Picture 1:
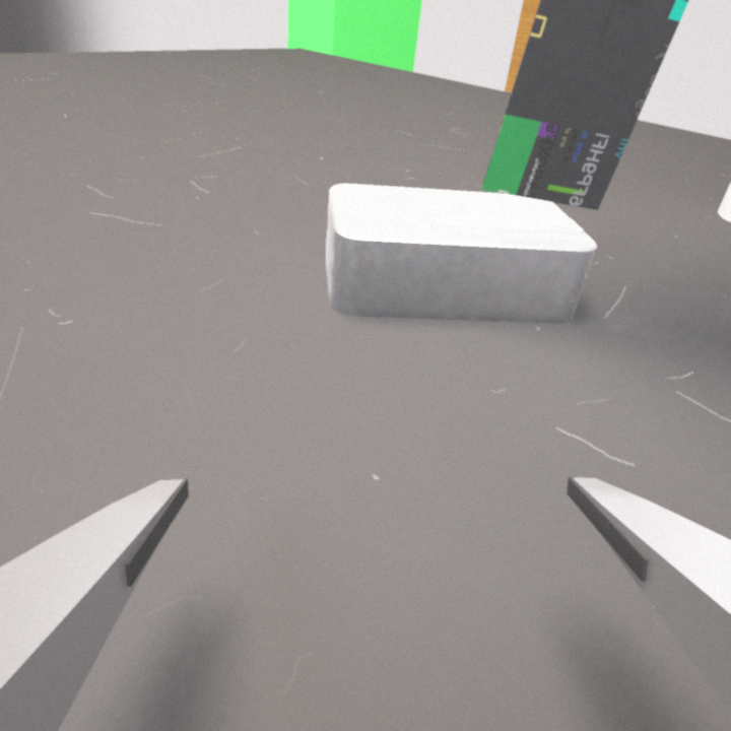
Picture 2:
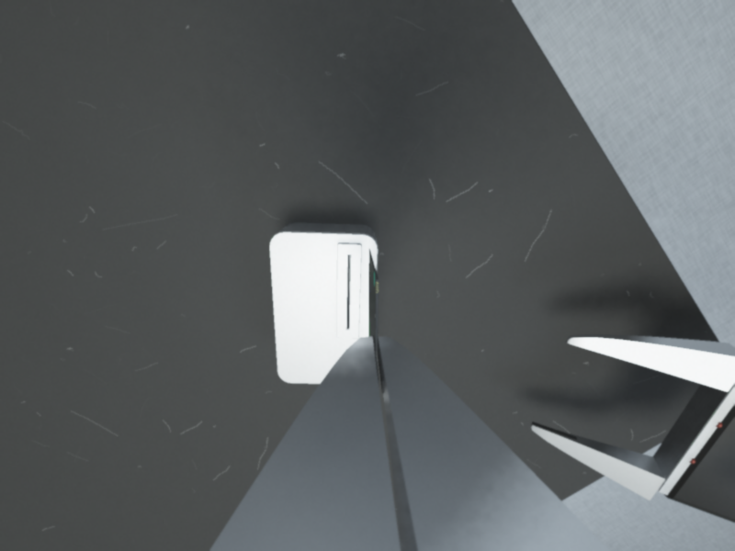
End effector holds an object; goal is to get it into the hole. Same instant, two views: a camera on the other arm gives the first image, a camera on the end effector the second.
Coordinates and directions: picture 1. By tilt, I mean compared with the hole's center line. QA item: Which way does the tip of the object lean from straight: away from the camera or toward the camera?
The tip leans 3° toward the camera.
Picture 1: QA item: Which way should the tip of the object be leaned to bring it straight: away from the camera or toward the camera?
The tip should be leaned 3° away from the camera.
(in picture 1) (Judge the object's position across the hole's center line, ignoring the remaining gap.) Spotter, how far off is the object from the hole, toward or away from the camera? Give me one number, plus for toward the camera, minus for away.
+9.3 mm
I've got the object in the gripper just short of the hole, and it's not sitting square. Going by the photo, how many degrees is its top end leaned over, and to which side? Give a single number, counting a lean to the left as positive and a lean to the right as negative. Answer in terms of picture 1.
-6°
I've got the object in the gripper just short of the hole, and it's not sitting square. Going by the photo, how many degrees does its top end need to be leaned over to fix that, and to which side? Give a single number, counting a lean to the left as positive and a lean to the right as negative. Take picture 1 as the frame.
6°
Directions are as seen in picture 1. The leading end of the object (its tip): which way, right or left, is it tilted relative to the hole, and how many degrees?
Left, 6°
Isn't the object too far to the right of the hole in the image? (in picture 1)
Yes
